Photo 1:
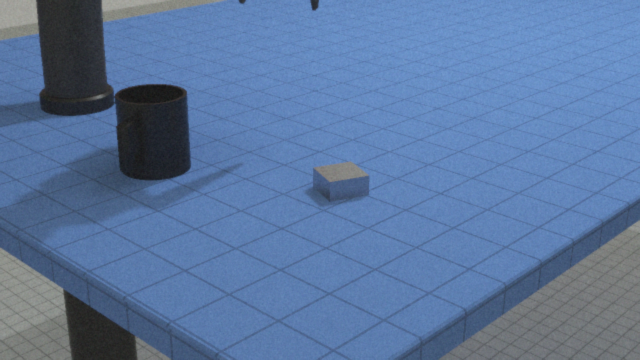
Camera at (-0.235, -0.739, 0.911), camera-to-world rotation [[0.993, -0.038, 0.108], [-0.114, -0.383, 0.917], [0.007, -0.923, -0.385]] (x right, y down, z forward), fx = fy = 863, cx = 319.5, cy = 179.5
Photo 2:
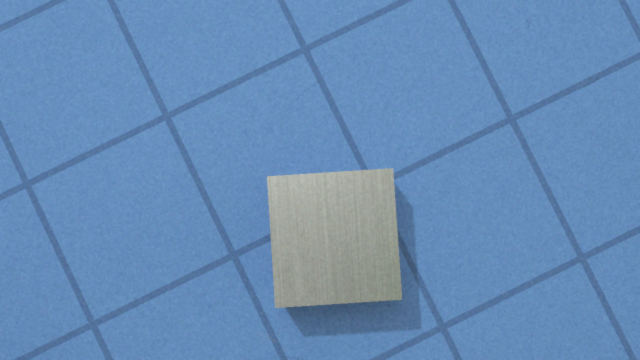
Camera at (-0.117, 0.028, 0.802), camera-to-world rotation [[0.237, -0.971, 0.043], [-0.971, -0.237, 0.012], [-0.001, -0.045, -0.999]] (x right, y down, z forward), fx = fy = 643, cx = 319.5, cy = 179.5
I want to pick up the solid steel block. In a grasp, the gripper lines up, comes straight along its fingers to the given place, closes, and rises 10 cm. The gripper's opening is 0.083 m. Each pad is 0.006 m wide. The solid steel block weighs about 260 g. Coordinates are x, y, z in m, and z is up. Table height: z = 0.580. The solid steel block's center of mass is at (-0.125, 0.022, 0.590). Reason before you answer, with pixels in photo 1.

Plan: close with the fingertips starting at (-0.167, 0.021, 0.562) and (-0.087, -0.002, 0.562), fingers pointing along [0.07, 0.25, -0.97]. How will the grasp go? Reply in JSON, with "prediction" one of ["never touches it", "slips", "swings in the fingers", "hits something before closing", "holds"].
Open fingertips: (296, 209) and (382, 216)
Their height above the table: -0.018 m
Way in: a finger hits the table at (382, 202).
Answer: {"prediction": "hits something before closing"}
